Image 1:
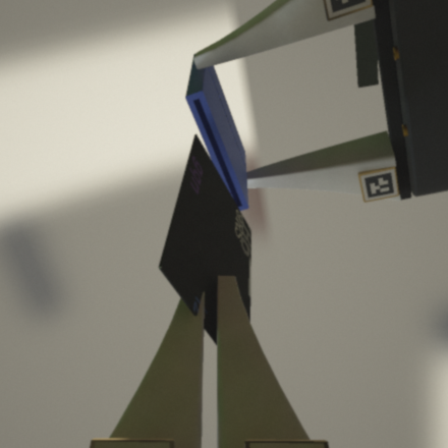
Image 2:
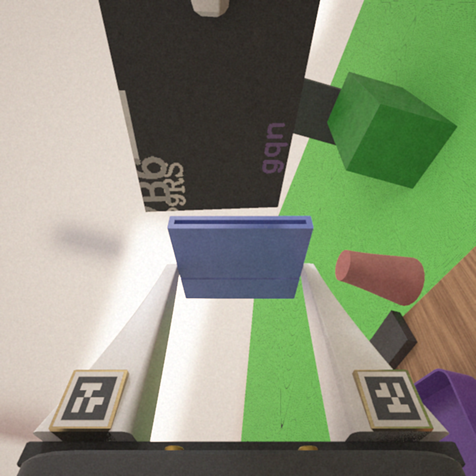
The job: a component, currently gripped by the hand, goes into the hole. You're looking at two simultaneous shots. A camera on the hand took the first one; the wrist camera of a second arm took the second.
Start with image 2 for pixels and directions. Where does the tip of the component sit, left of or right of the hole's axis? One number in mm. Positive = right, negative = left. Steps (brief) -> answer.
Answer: Tip at [213, 209], hole at [240, 222]
Gap along the axis ≈ 5.9 mm
Pushed straight in, it lands at [214, 219]
Its miss has a component of 25.5 px left
Scale that way ≈ 2.36 px/mm
Offset = 25.5 / 2.36 = 10.8 mm
Final answer: -10.8
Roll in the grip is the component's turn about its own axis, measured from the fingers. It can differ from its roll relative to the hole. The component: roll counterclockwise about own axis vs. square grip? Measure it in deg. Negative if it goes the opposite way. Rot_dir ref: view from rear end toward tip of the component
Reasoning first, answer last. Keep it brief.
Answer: Across its tip, its midline runs from [149, 211] to [274, 207]
Square in the fingers, that would run from [159, 192] to [273, 227]
So it's rolled about 29° counterclockwise
Final answer: 29
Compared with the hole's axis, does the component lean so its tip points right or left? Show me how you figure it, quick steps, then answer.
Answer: Tip at [213, 209]
50 mm back along its center line: [213, 75]
If it were straight, that would be at [202, 76]
The difference has a component of 11.1 px right
At about 3.53 px/mm, that's 11.1 / 3.53 = 3.1 mm
Its rear end leans asin(3.1 / 50) = 4° that way, so its tip points left
Final answer: Left
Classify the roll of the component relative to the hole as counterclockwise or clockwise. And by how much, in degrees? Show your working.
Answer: Across its tip, its midline runs from [149, 211] to [274, 207]
Matched to the hole, that would run from [150, 206] to [275, 212]
So it's rolled about 7° counterclockwise
Final answer: Counterclockwise, 7°
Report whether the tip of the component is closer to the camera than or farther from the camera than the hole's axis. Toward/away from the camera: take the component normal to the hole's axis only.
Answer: Farther
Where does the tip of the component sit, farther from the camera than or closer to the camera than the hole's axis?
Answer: Farther
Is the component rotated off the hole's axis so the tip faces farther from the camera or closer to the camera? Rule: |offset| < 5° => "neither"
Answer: neither
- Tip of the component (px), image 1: [225, 185]
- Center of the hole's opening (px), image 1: [219, 157]
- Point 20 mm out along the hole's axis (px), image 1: [218, 181]
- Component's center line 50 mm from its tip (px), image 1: [217, 255]
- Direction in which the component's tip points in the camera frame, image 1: [0.07, -0.59, 0.81]
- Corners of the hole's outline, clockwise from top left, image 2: [174, 219], [305, 219], [306, 224], [173, 224]
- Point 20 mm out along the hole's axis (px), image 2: [240, 183]
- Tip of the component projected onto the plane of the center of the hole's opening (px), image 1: [225, 178]
